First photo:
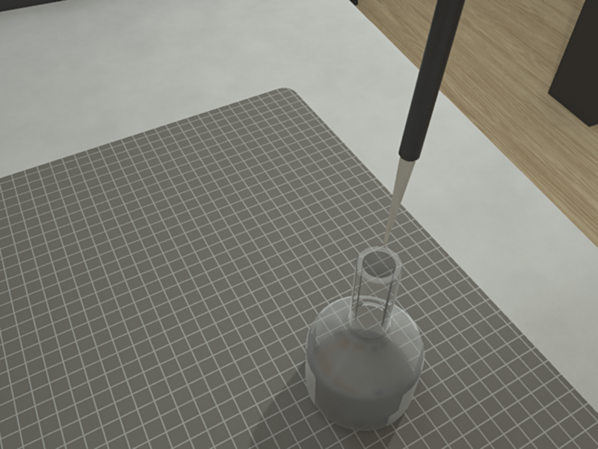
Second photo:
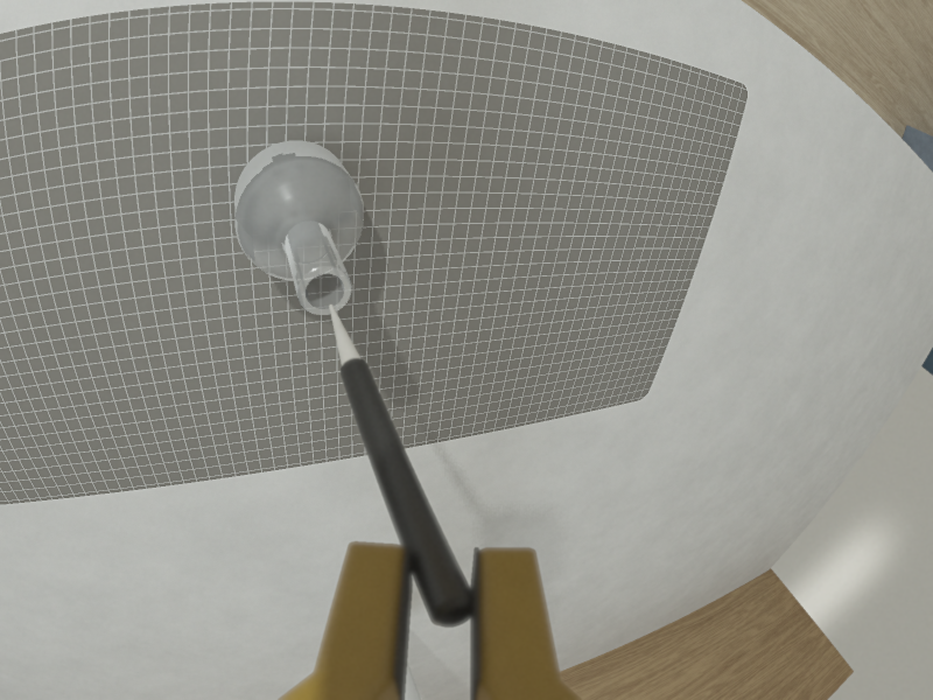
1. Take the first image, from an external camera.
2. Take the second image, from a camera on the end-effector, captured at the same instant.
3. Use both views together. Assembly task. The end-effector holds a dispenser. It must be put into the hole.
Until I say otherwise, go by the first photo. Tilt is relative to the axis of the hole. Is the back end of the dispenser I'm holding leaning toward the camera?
No.

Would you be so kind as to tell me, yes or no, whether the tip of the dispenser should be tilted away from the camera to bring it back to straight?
Yes

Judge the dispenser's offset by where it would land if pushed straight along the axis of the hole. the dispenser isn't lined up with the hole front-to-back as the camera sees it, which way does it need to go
forward, toward the camera

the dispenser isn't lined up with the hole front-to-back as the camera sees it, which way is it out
back, away from the camera

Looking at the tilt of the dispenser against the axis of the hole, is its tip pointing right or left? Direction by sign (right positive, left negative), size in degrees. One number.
-4

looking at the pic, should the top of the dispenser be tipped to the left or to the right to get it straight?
left
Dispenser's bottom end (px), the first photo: (384, 244)
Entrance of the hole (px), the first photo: (379, 264)
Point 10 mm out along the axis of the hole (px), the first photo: (381, 248)
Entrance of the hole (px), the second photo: (325, 291)
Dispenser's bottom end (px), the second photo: (331, 306)
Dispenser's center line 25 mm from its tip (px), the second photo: (343, 340)
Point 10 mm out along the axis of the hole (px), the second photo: (330, 306)
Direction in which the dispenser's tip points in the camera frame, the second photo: [-0.36, -0.46, 0.81]
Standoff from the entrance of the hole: 11.7 mm
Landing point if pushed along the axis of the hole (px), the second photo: (324, 288)
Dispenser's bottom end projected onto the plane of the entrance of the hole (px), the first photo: (381, 263)
